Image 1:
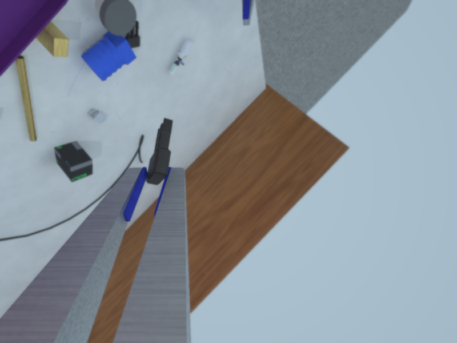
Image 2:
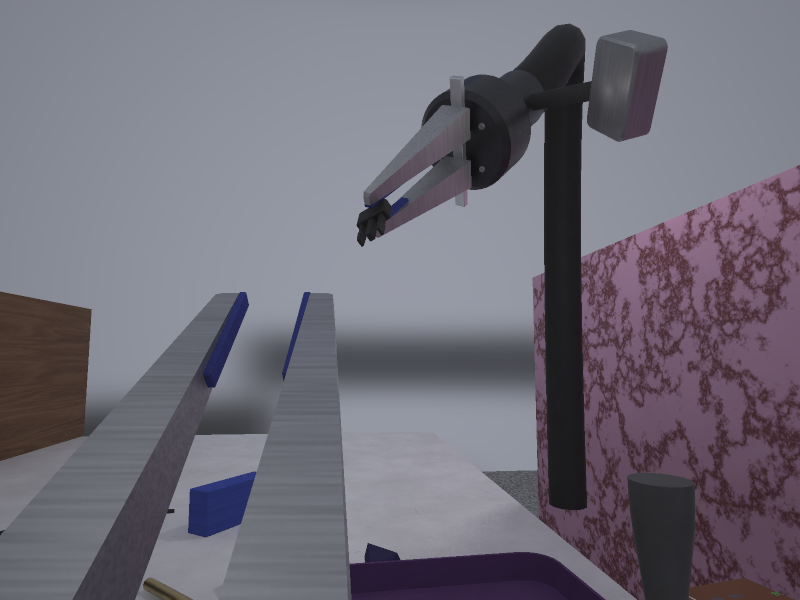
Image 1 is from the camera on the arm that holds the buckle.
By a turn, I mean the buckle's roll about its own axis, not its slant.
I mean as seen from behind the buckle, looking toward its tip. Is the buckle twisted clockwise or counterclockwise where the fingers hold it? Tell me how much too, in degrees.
Clockwise, 27°
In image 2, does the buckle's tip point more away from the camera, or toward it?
Toward
